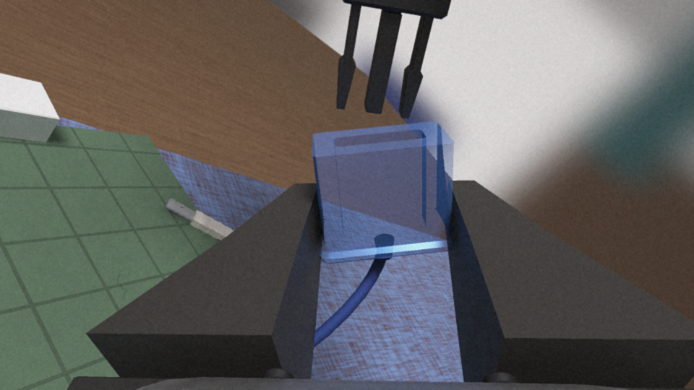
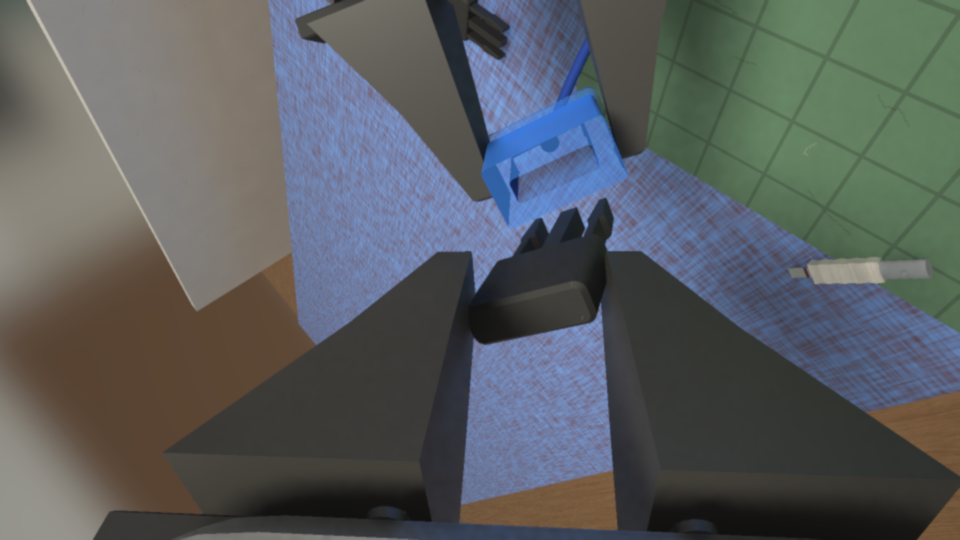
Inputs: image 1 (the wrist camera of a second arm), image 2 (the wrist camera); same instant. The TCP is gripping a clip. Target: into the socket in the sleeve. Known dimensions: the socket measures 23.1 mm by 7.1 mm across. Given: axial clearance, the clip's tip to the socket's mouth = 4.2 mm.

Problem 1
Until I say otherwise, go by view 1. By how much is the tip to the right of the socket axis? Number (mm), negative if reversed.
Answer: -1.4
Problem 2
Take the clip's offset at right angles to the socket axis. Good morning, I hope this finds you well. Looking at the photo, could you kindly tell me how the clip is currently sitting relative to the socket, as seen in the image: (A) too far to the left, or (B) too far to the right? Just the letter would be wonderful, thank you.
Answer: A
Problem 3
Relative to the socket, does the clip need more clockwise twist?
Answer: No.
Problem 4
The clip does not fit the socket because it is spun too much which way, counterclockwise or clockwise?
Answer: clockwise
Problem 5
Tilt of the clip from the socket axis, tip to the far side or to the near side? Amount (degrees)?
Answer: 4 degrees to the far side
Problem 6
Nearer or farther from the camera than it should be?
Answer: farther
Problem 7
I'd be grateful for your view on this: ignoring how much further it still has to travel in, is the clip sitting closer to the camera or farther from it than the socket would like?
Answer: farther
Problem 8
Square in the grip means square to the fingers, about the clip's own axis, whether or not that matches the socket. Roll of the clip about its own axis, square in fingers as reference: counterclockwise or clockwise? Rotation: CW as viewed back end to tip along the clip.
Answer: counterclockwise
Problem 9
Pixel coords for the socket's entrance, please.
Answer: (379, 137)
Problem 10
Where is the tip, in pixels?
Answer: (372, 109)
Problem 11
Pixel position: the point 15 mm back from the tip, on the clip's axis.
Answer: (383, 54)
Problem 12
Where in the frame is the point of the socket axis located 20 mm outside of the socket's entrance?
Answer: (374, 57)
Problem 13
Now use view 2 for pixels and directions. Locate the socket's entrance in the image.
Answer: (554, 174)
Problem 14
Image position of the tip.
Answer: (573, 219)
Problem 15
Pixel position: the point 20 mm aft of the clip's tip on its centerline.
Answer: (557, 252)
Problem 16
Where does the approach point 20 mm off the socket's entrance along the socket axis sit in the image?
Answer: (557, 202)
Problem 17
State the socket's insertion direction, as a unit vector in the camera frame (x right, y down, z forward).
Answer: [0.07, -0.46, 0.89]
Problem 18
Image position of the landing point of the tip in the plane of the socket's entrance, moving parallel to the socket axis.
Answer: (572, 213)
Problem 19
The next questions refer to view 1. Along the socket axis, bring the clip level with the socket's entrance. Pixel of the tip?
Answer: (373, 124)
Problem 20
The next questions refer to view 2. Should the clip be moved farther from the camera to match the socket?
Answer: No
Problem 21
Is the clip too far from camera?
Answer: Yes
